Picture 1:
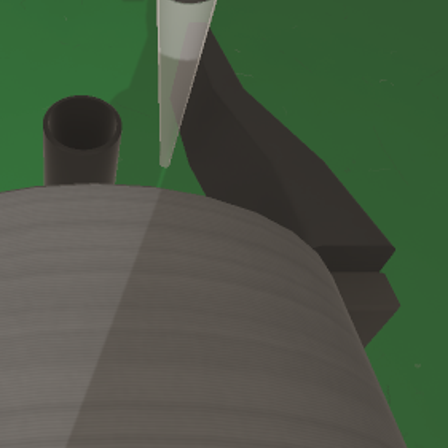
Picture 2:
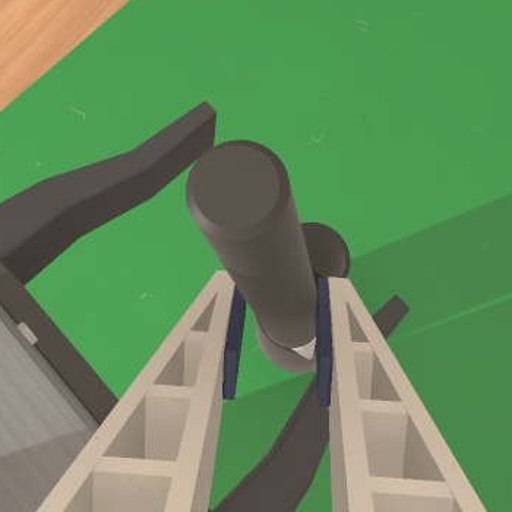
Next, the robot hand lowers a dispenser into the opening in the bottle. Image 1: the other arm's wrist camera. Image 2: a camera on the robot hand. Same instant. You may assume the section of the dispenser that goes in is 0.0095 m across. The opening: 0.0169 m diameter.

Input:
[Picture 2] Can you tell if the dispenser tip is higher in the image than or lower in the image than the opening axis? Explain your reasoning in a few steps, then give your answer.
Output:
Leading end at (309, 355), opening at (311, 259)
Gap along the axis ≈ 6.2 mm
Pushed straight in, it lands at (308, 358)
Its miss has a component of 99.1 px toward the bottom of the picture
Scale that way ≈ 4.12 px/mm
Offset = 99.1 / 4.12 = 24.1 mm
Answer: lower
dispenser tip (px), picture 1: (164, 163)
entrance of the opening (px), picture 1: (82, 122)
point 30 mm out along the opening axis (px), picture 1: (87, 30)
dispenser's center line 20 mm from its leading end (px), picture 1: (172, 107)
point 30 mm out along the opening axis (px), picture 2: (317, 229)
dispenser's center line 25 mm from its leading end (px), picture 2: (302, 339)
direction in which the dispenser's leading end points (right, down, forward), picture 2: [0.12, 0.42, 0.90]
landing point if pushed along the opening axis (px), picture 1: (161, 180)

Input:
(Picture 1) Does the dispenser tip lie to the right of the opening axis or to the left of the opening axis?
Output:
right

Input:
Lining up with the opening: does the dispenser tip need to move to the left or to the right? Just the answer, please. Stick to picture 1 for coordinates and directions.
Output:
left
